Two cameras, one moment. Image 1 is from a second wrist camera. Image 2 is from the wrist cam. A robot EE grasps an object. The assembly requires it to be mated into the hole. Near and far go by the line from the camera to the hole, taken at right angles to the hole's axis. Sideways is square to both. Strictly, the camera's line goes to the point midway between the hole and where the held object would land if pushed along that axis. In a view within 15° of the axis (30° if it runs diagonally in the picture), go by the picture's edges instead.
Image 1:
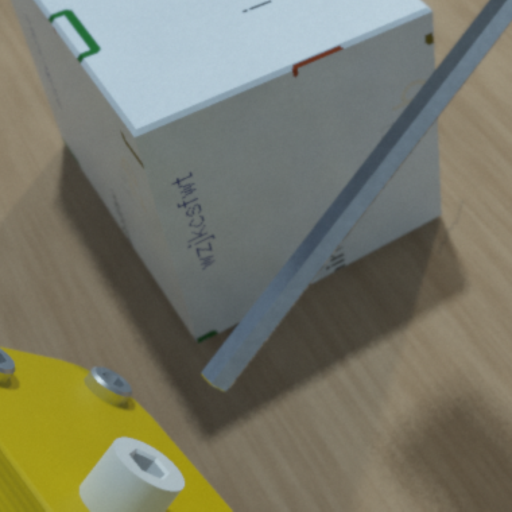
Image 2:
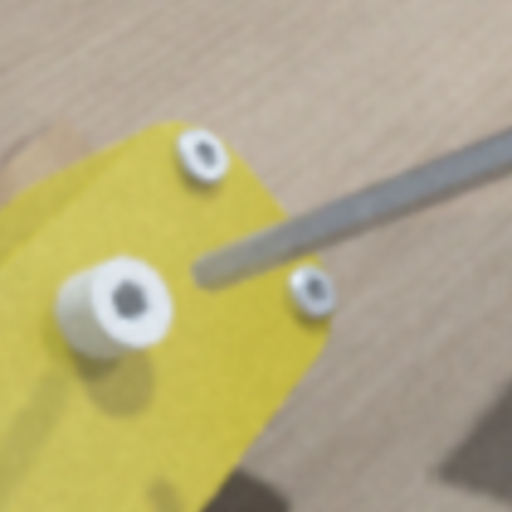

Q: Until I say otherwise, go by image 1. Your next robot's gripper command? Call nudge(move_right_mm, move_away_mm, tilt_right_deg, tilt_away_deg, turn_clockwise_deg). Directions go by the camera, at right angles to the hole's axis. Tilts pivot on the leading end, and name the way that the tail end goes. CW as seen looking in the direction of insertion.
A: nudge(-0.1, -0.2, 0, 0, 0)
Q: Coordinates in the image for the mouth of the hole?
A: (149, 463)
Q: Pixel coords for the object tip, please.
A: (214, 382)
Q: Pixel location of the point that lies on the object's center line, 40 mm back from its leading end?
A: (463, 58)
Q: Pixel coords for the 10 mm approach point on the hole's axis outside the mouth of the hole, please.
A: (214, 379)
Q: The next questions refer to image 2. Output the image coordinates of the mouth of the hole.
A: (132, 301)
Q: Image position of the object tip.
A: (204, 275)
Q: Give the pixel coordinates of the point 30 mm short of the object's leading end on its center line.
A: (459, 172)
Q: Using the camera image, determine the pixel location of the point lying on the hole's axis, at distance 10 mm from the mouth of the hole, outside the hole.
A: (204, 272)
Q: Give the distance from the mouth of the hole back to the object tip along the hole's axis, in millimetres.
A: 9.8 mm
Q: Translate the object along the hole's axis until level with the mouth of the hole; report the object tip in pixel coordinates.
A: (133, 304)
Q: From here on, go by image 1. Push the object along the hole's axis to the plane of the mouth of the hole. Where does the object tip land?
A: (151, 464)
